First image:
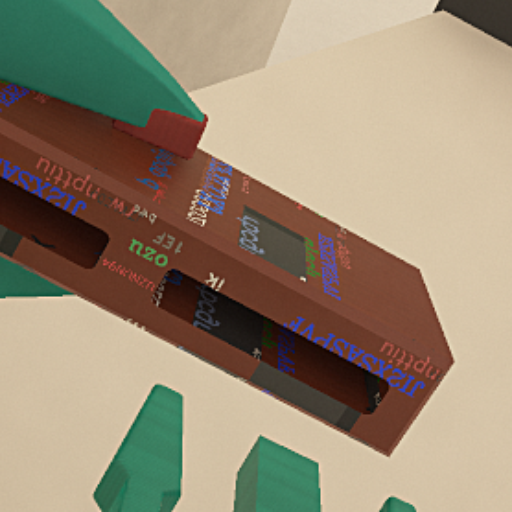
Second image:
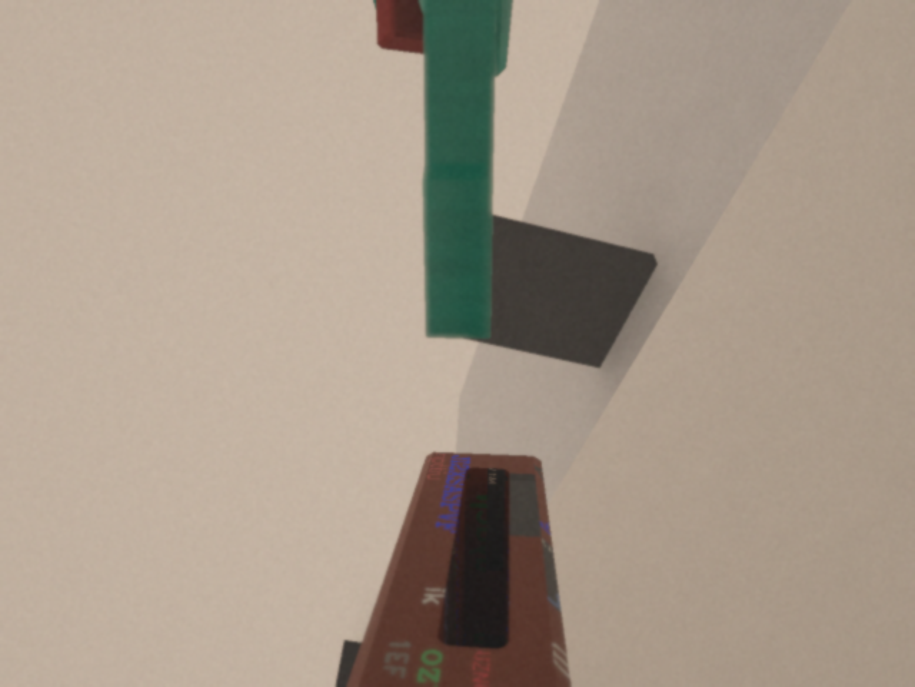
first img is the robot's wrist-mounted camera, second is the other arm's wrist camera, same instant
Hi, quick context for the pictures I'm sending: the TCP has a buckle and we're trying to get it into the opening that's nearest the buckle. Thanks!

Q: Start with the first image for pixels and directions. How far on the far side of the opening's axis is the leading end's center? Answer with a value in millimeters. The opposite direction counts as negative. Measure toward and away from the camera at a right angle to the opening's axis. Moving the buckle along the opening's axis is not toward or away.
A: -1.8

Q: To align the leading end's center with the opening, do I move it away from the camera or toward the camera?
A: Away

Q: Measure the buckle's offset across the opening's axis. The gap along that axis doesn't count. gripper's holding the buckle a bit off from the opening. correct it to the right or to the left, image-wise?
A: to the left

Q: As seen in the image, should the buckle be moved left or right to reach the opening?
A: Left

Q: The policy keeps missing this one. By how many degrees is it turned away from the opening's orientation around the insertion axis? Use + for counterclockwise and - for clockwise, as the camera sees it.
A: 2°

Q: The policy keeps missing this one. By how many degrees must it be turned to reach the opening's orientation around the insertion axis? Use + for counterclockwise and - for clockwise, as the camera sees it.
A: -2°
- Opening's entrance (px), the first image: (272, 343)
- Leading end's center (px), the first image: (277, 464)
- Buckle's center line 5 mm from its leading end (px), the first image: (277, 499)
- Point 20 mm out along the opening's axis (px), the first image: (268, 435)
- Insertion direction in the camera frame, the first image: [0.01, -0.20, 0.98]
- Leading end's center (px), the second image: (466, 307)
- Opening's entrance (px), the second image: (482, 534)
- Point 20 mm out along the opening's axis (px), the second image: (484, 372)
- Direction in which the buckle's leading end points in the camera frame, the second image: [-0.01, 0.98, 0.21]
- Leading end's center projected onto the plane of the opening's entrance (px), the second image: (464, 532)
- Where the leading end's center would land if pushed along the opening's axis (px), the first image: (279, 332)
